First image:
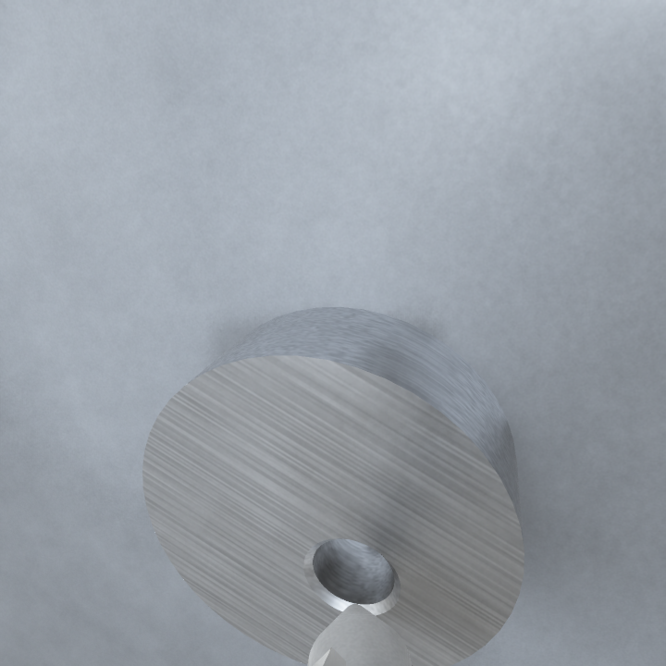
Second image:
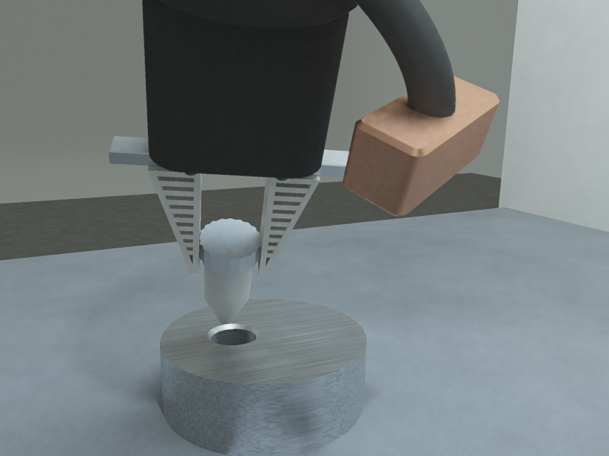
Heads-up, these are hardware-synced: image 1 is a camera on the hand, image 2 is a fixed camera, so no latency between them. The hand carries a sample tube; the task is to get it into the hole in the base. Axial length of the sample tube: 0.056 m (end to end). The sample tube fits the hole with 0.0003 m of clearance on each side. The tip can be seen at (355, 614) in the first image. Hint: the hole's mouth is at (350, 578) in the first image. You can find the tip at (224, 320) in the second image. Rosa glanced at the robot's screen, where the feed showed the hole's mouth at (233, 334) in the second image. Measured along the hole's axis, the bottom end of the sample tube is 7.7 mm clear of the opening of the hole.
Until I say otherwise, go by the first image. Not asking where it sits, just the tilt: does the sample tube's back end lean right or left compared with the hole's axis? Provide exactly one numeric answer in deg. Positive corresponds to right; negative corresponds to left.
11
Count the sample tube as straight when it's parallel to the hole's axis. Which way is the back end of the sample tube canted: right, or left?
It's canted right.
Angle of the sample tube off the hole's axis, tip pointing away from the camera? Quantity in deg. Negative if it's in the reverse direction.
25
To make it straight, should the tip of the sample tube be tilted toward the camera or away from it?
The tip should be tilted 25° toward the camera.
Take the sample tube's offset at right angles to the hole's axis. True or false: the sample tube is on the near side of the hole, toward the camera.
False
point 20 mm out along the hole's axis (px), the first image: (329, 647)
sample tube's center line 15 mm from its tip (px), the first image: (358, 652)
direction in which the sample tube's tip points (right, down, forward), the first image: [0.00, 0.00, 1.00]
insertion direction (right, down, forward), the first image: [0.28, -0.36, 0.89]
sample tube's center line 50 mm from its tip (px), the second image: (229, 247)
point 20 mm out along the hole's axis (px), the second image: (233, 297)
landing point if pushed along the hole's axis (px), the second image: (224, 334)
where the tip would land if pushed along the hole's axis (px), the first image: (362, 589)
